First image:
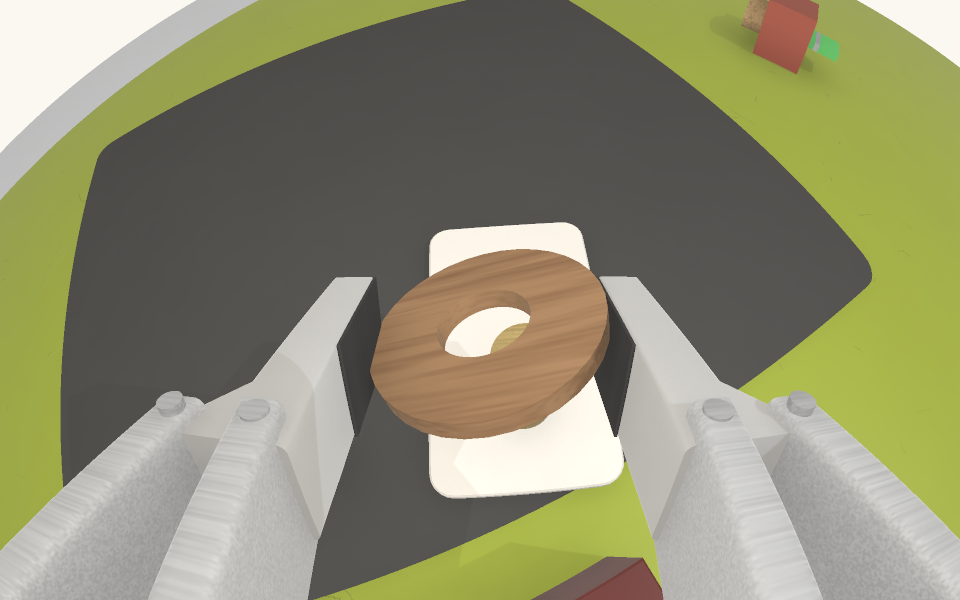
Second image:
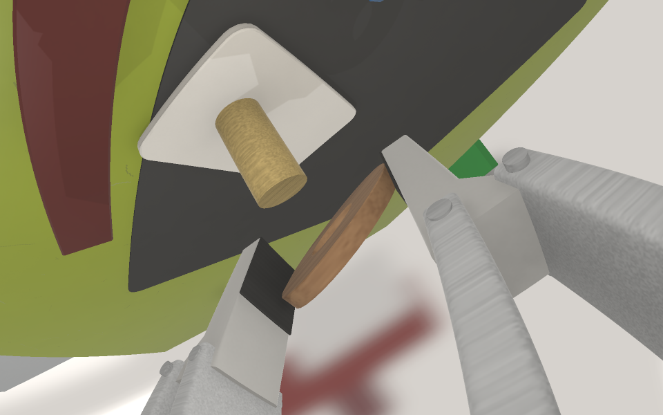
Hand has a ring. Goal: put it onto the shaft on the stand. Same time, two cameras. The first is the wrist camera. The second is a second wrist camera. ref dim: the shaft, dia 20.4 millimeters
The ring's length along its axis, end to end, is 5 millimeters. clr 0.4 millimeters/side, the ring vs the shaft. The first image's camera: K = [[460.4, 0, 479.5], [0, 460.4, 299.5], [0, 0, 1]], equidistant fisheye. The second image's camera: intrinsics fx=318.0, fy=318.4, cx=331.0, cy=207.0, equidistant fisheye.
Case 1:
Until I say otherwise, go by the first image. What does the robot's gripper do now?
Tilt the ring's tail end 14.9° right and 20.4° closer to the camera, pivoting on its leading end. Shift the ring 9 mm right and 6 mm farther from the camera. Then push it straight on.
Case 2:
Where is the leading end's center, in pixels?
(489, 338)
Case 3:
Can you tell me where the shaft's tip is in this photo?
(527, 356)
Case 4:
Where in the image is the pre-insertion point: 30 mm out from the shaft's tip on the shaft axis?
(532, 299)
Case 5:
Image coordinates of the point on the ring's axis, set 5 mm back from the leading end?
(483, 322)
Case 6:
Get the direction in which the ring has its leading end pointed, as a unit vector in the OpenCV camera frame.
[0.29, 0.76, 0.59]
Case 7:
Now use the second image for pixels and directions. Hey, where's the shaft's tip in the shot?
(283, 192)
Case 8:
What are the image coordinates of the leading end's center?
(331, 229)
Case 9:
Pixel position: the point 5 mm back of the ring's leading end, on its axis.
(343, 238)
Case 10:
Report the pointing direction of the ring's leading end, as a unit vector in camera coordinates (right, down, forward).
[-0.79, -0.61, -0.06]
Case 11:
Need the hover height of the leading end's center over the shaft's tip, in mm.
22
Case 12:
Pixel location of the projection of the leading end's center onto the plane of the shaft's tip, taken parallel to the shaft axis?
(295, 174)
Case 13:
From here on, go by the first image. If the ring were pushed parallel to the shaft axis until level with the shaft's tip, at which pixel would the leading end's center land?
(492, 375)
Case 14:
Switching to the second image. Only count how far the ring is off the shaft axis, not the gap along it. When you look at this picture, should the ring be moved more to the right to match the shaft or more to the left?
left
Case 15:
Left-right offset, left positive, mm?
-7 mm
